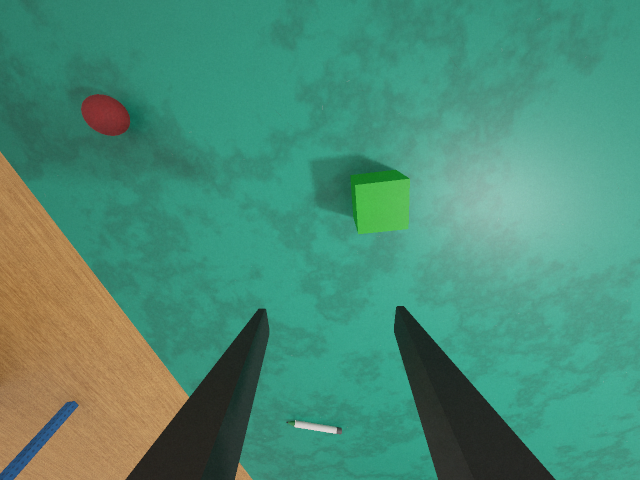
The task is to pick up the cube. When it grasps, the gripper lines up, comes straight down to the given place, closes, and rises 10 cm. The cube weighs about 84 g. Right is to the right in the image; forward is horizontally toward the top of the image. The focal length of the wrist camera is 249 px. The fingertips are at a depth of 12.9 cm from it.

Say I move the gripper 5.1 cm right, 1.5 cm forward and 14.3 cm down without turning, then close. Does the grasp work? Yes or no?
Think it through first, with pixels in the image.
Open fingertips: (346, 209) and (412, 207)
Their height above the table: 1.2 cm
Way in: clear.
The fingers overlap it by 3.3 cm from their tips.
Width at the pads: 4.6 cm
Once gripped, the pads press on it head-on.
Weight: about 84 g
Center of mass: (377, 200), 1.1 cm horizontally from the middle of where it's gripped
The pads can hold that.
Answer: Yes

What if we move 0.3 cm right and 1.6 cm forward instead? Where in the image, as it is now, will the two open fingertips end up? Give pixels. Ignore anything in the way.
(271, 294) and (405, 292)

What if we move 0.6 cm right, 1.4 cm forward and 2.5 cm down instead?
(285, 271) and (397, 269)

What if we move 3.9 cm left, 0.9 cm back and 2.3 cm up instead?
(174, 369) and (317, 368)

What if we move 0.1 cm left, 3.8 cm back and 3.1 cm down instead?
(279, 330) and (374, 329)
